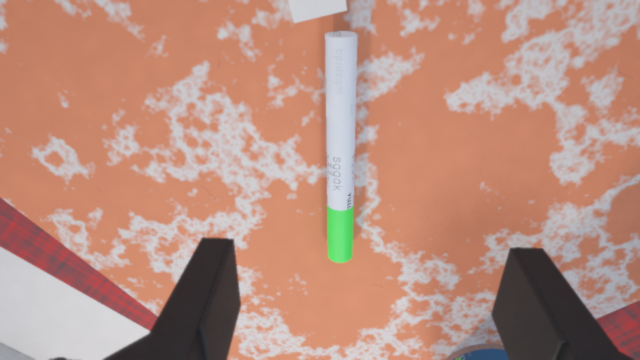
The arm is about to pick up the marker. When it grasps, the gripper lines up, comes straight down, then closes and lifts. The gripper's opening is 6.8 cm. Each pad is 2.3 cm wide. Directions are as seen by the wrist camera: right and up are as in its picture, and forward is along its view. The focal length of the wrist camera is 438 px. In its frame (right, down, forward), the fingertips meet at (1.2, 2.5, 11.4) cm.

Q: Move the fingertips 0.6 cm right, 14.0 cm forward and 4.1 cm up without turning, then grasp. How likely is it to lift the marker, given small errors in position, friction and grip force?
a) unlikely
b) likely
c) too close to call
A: b
